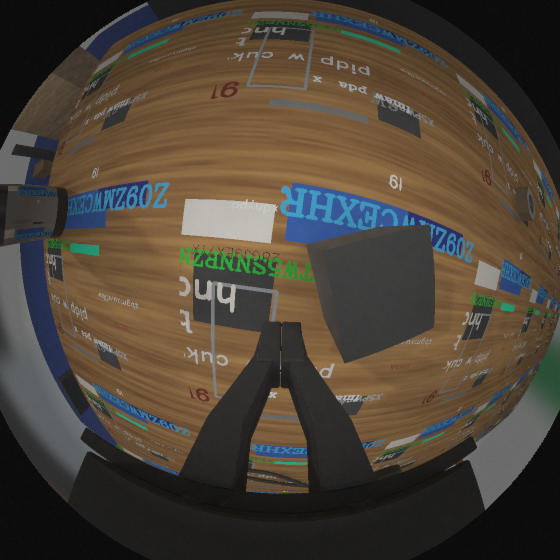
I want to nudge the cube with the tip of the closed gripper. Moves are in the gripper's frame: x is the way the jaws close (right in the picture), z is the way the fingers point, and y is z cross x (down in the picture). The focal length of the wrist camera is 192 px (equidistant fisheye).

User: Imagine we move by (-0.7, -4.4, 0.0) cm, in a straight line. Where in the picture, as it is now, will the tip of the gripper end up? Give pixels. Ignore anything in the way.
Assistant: (264, 246)

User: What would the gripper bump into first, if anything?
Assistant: Nothing

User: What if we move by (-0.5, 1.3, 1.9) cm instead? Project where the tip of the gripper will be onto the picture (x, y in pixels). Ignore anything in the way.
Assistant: (272, 331)
